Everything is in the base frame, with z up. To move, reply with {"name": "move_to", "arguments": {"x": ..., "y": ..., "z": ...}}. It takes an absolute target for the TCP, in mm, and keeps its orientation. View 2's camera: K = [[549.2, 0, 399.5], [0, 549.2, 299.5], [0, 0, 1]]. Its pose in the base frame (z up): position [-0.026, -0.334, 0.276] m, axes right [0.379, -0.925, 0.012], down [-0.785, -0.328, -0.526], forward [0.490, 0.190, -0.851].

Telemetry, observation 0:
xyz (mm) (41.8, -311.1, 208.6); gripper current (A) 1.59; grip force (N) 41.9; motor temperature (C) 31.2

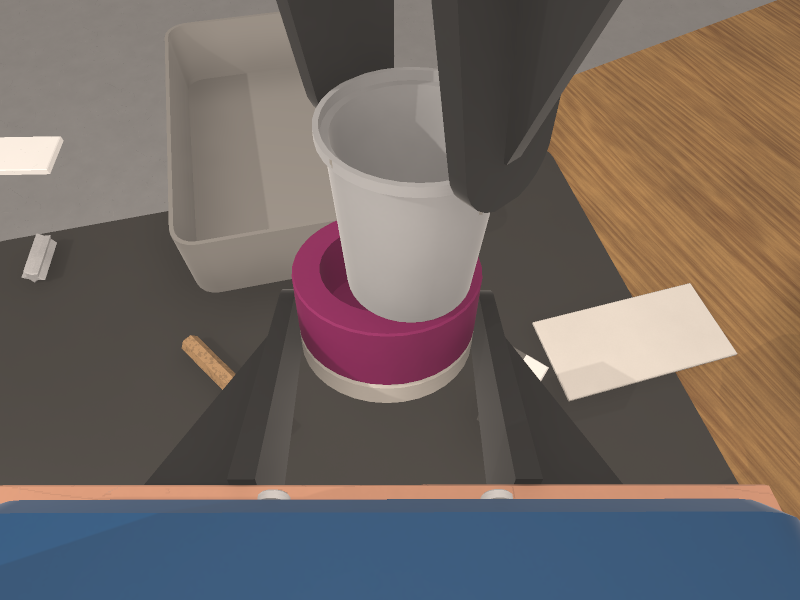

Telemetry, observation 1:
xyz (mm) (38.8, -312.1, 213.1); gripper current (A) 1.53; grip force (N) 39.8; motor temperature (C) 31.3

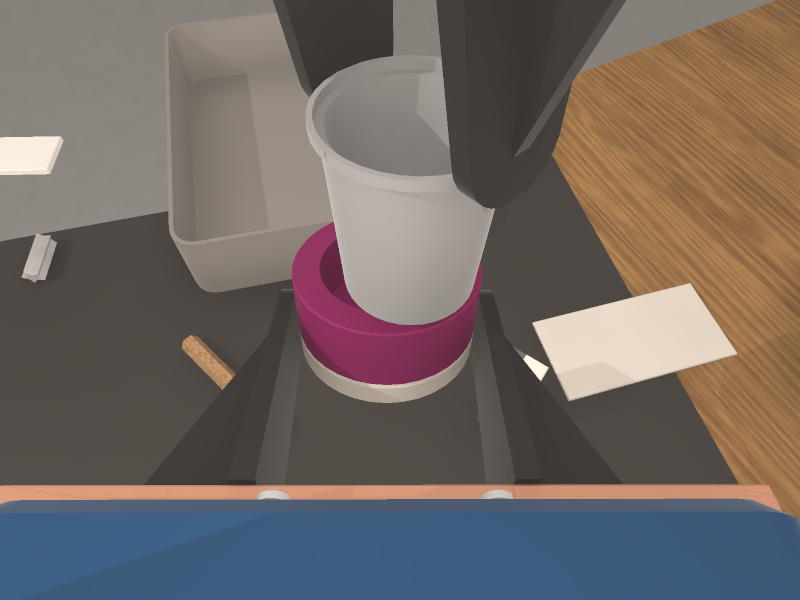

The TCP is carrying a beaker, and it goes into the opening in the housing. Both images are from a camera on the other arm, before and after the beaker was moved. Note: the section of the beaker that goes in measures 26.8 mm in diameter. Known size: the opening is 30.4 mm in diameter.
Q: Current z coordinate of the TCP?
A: 213.1
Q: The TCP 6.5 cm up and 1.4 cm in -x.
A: {"name": "move_to", "arguments": {"x": 24.8, "y": -312.1, "z": 278.1}}
